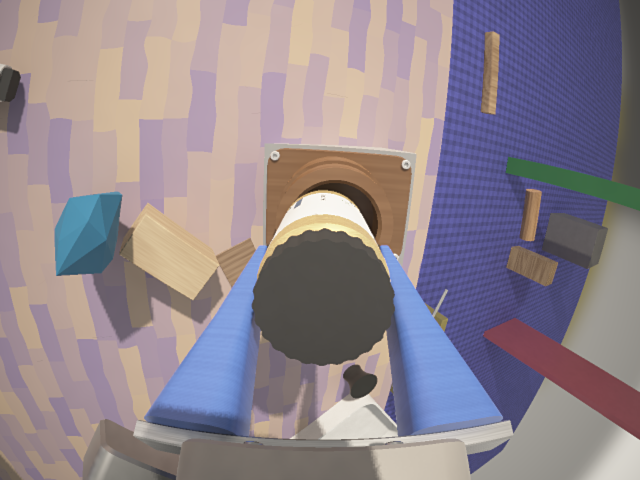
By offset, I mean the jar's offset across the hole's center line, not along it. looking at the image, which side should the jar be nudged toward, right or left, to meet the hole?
right

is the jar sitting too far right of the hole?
no

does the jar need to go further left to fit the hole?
no

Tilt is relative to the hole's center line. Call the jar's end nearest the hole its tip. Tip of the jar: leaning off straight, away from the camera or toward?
Away
